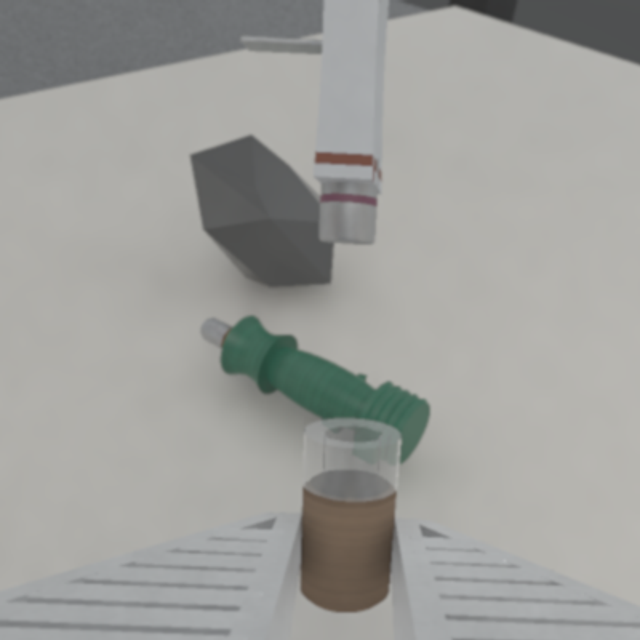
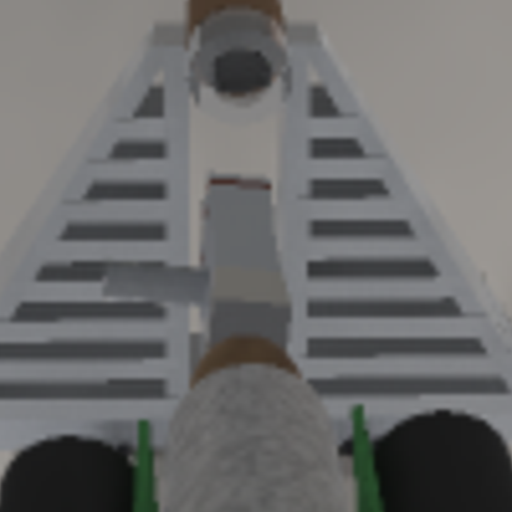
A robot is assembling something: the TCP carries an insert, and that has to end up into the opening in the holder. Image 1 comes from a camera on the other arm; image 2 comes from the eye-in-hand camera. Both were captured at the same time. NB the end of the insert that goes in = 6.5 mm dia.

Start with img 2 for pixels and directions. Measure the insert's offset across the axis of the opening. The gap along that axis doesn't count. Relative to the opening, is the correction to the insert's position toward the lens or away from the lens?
Toward the lens

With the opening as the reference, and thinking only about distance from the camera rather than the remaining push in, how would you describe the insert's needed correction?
Closer to the camera

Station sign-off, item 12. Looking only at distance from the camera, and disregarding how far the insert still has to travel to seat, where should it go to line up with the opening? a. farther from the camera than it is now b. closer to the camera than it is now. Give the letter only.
b

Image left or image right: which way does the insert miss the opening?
Image left

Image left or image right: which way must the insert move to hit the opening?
Image right

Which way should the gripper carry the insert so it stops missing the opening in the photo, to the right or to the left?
It should carry it to the right.

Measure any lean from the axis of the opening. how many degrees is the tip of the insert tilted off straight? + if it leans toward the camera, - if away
-8.7°

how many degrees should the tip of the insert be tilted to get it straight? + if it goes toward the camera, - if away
+8.7°
